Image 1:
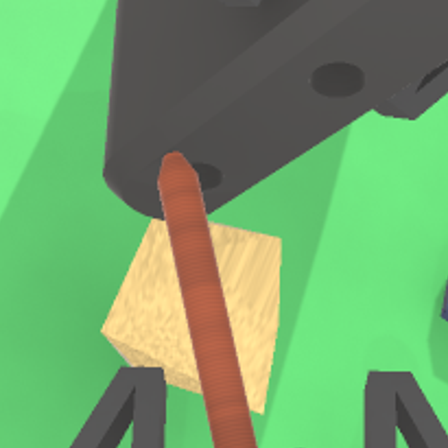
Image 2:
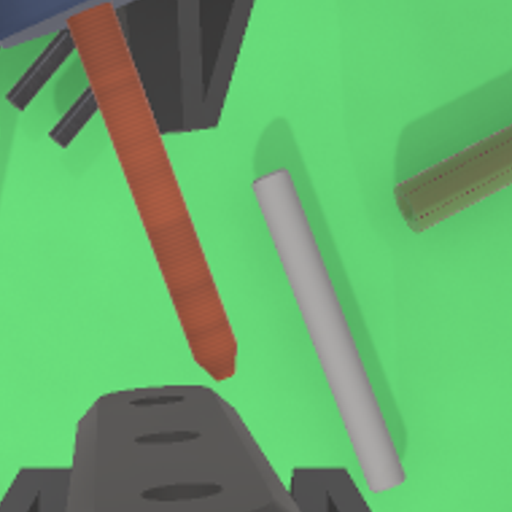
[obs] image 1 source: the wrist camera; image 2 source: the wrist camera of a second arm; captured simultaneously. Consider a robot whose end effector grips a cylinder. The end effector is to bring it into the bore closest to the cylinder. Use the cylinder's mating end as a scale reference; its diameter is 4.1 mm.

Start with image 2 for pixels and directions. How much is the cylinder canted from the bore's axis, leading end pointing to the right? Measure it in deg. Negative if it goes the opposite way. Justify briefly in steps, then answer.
Leading end at (225, 377)
30 mm back along its center line: (100, 43)
If it were straight, that would be at (198, 21)
The difference has a component of 99.2 px to the left
At about 11.96 px/mm, that's 99.2 / 11.96 = 8.3 mm
Its back end leans asin(8.3 / 30) = 16° that way, so its leading end points to the right
Answer: 16
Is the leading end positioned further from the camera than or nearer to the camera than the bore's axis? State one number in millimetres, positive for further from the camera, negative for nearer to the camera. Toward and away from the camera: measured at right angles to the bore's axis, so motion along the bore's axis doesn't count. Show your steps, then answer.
Image 2: leading end at (225, 377), bore at (157, 400)
Image 1: leading end at (172, 156), bore at (198, 176)
Let g be the gap along the axis, d the offset away from image 2's camera, and s the offset to the right in image 2
s ≈ 6.2 mm
In image 2 it looks 1.5 mm out along the axis: 0.99 g + 0.13 d = 1.5
In image 1 it looks -2.7 mm across the axis (right is positive): -0.61 d - 0.79 s = -2.7
Solving: g = 2.0 mm, d = -3.6 mm
Answer: -3.6
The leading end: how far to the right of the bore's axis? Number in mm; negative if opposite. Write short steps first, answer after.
Leading end at (225, 377), bore at (157, 400)
Gap along the axis ≈ 2.1 mm
Pushed straight in, it lands at (227, 400)
Its miss has a component of 69.2 px to the right
Scale that way ≈ 11.13 px/mm
Offset = 69.2 / 11.13 = 6.2 mm
Answer: 6.2
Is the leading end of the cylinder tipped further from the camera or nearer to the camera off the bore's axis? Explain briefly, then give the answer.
If it were straight, the cylinder would be seen about 83° from end-on
It's seen about 80° from end-on
Its back end leans 83 - 80 = 3° nearer to the camera, so its leading end points further from the camera
Answer: Further
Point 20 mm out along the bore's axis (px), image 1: (190, 349)
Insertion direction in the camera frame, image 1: [0.03, -0.94, 0.35]
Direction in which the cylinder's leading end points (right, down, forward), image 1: [-0.21, -0.96, 0.20]
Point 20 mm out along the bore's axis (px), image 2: (138, 175)
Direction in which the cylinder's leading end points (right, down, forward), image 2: [0.35, 0.90, 0.24]
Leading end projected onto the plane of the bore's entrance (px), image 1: (173, 138)
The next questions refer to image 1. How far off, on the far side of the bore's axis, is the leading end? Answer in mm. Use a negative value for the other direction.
-6.7
